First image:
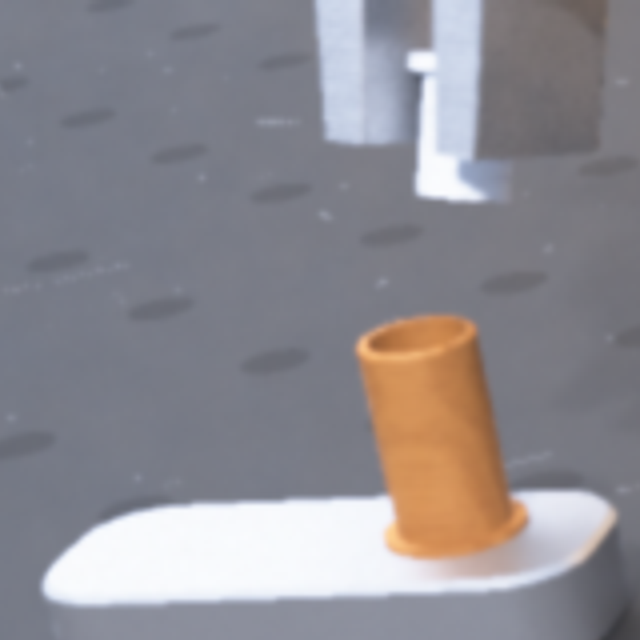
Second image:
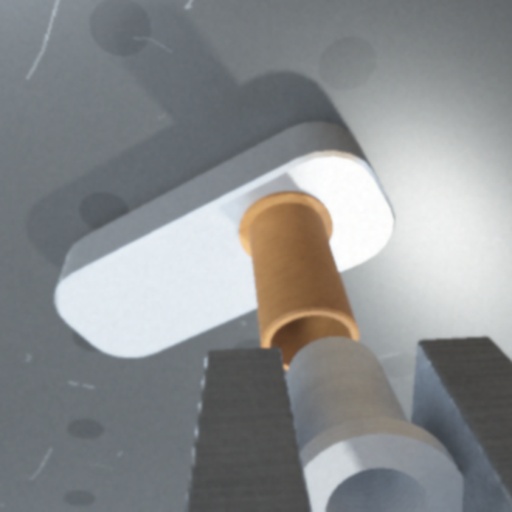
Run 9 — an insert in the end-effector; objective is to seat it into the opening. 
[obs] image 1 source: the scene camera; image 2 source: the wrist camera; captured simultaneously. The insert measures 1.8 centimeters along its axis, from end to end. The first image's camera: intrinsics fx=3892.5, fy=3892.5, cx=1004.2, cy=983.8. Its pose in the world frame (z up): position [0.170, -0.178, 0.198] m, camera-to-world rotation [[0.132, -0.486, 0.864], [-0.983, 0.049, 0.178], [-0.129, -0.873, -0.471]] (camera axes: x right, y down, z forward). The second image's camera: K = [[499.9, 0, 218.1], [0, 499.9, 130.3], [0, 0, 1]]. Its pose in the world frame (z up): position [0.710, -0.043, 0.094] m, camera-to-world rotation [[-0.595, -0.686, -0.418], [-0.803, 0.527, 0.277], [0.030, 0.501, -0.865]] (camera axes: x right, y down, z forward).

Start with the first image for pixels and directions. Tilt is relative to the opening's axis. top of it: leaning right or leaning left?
right
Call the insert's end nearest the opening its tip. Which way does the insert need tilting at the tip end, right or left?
Right
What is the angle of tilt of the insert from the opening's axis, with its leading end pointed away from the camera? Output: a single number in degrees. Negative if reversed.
-14
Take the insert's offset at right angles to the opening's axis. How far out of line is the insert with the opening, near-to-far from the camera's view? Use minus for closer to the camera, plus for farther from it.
+8.1 mm
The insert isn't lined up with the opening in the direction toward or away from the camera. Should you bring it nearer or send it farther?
Nearer
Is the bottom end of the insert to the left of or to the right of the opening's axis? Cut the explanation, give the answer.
Right
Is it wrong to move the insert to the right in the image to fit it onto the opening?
Yes
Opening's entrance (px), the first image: x=416, y=336
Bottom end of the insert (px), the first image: x=463, y=197
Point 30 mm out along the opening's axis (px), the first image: x=369, y=113
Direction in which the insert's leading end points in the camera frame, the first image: [-0.09, 0.97, 0.21]
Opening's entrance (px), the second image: x=310, y=343
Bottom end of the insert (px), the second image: x=334, y=380
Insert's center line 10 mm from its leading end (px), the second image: x=355, y=444
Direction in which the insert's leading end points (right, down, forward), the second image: [0.01, -0.17, 0.99]
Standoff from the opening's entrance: 14.9 mm
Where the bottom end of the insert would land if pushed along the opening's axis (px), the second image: x=311, y=287
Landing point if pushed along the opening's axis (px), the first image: x=485, y=304
